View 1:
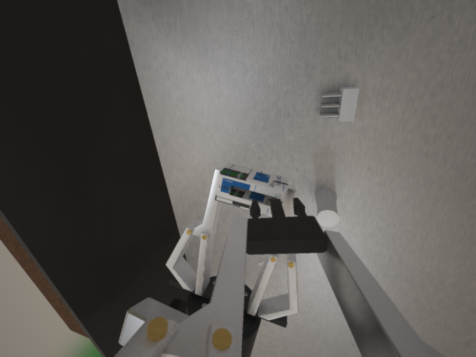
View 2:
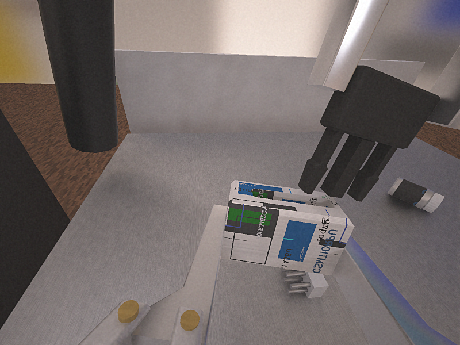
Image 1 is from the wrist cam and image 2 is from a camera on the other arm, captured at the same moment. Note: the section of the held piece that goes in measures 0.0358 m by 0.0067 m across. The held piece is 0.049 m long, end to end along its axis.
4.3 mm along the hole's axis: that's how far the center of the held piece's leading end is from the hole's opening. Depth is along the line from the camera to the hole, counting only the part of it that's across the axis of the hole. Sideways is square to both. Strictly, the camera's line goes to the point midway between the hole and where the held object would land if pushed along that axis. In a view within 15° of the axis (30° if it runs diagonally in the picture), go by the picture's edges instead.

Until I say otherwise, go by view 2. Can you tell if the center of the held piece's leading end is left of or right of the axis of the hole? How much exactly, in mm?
right, 15 mm

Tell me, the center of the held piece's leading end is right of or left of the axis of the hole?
right

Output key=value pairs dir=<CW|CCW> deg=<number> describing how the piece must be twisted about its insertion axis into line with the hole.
dir=CW deg=16

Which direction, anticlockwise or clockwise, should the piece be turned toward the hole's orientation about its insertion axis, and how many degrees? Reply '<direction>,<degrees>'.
clockwise,16

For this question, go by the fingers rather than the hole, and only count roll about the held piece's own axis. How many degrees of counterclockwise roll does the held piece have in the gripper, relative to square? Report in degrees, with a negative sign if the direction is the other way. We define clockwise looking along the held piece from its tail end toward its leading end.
+13

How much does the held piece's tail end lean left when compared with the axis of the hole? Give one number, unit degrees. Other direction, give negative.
-8

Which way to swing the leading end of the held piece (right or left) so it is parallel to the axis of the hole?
right
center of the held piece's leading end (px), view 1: (275, 203)
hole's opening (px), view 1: (252, 196)
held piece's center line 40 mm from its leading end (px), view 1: (283, 236)
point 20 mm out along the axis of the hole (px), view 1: (248, 207)
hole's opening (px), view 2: (292, 197)
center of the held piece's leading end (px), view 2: (330, 193)
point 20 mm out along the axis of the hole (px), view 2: (303, 157)
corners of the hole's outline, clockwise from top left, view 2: (252, 188), (328, 198), (335, 208), (252, 196)
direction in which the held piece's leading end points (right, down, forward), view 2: [-0.27, 0.87, 0.40]
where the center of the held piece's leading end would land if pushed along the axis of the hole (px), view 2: (327, 201)
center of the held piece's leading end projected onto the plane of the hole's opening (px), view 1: (275, 200)
